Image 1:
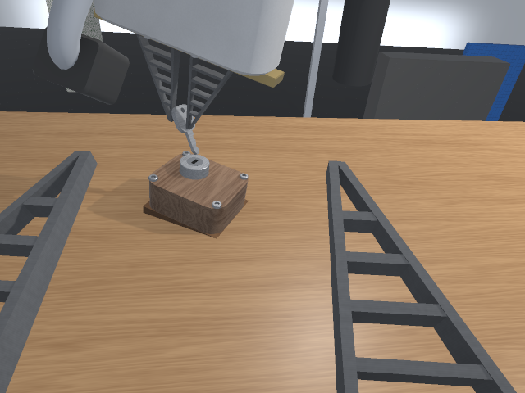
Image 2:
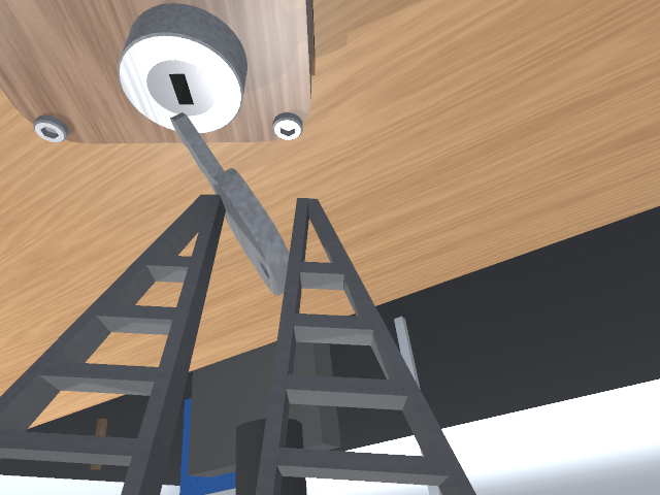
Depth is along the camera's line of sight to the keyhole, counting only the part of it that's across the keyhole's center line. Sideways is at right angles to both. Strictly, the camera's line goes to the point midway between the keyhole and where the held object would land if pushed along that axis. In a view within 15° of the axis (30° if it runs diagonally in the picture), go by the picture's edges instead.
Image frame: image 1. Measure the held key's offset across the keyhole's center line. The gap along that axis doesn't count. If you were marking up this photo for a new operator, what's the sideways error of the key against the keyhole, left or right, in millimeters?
Right, 1.2 mm
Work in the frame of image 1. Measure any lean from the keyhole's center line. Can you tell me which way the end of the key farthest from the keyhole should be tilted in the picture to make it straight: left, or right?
Right
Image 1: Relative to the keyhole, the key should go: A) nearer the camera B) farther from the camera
A
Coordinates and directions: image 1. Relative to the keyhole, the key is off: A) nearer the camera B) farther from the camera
B
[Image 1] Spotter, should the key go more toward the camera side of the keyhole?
Yes
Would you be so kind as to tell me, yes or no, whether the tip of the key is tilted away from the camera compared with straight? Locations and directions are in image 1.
No
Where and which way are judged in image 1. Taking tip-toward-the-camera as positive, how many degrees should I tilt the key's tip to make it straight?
-25.8 degrees
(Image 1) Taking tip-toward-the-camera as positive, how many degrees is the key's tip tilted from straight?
25.8 degrees
